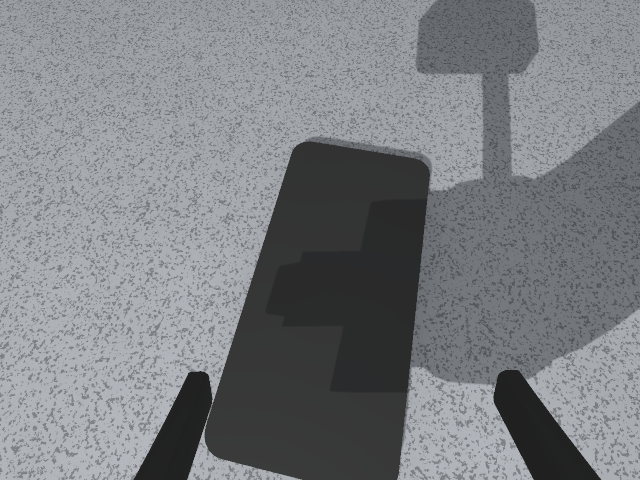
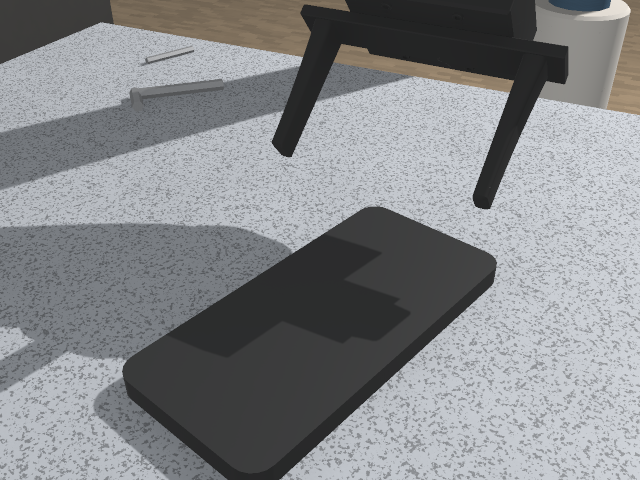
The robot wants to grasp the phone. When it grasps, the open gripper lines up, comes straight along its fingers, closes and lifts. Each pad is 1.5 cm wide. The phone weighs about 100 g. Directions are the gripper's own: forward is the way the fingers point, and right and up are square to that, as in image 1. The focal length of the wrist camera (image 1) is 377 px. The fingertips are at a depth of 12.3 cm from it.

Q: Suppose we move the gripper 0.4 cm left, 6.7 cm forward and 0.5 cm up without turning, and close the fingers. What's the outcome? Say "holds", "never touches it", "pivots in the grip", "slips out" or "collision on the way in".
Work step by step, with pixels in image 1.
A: Open fingertips: (239, 274) and (431, 273)
Their height above the table: 1.0 cm
Way in: clear.
The fingers overlap it by 0.9 cm from their tips.
Width at the pads: 8.1 cm
Once gripped, the pads press on it about 15° from head-on.
Weight: about 100 g
Center of mass: (334, 284)
The pads can hold that.
Answer: holds

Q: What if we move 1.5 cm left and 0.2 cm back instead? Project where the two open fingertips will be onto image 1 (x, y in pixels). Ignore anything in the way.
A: (163, 392) and (452, 391)

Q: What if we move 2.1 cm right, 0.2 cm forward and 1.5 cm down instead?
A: (277, 415) and (545, 414)

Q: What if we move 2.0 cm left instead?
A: (148, 387) and (432, 386)

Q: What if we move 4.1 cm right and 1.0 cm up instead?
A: (335, 362) and (631, 361)
